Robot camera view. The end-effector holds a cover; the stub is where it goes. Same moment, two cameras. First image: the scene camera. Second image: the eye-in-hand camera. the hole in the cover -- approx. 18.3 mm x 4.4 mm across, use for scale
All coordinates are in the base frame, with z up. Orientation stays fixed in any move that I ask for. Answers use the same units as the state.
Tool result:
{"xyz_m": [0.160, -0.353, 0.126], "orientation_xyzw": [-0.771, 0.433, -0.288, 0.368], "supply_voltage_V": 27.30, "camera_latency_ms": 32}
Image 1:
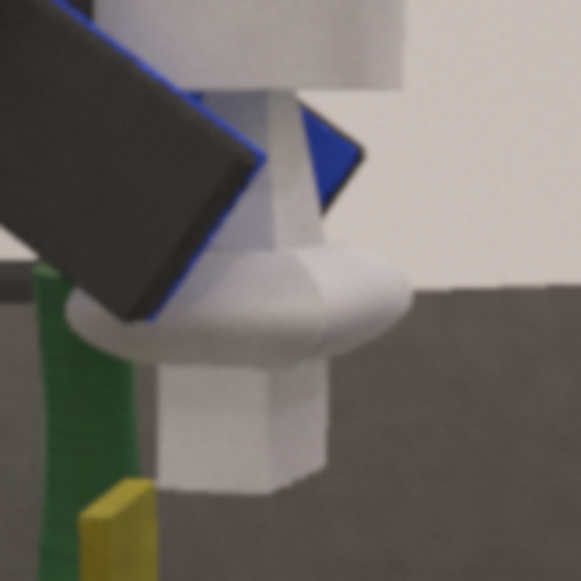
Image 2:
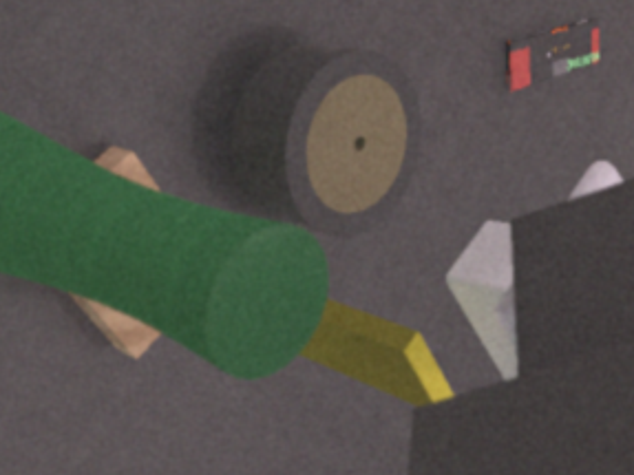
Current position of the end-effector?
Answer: [0.160, -0.353, 0.126]

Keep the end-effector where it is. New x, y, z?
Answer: [0.160, -0.353, 0.126]
